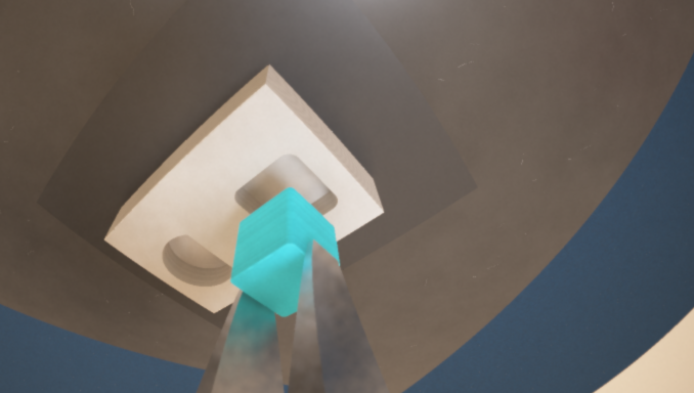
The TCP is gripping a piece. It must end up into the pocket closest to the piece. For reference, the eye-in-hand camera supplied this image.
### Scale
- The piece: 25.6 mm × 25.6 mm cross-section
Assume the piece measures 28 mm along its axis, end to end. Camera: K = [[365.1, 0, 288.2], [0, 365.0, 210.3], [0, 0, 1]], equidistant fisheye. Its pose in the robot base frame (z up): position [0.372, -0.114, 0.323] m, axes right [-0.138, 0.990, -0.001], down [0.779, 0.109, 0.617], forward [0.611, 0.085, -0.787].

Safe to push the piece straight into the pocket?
Yes. It's lined up and straight, so slide it straight in.
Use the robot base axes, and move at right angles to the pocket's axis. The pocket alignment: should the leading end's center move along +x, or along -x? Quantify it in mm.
1.6 mm -x
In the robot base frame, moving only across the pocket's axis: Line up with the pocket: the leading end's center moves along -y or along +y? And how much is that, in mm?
0.6 mm -y
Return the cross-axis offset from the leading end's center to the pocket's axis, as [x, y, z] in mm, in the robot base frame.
[-1.6, -0.6, 0.0]
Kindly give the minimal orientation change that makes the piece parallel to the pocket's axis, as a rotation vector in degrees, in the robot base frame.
[0, 0, 0]
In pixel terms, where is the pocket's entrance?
(286, 199)
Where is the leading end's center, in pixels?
(287, 226)
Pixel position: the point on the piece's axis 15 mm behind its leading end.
(286, 255)
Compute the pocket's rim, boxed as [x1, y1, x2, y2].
[229, 149, 342, 241]
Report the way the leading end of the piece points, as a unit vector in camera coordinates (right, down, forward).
[0.00, -0.62, 0.79]
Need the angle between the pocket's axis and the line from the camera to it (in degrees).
36
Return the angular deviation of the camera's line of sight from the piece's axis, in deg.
41
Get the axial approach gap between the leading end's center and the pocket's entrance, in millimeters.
13.8
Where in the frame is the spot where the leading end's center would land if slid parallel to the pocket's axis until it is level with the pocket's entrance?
(287, 202)
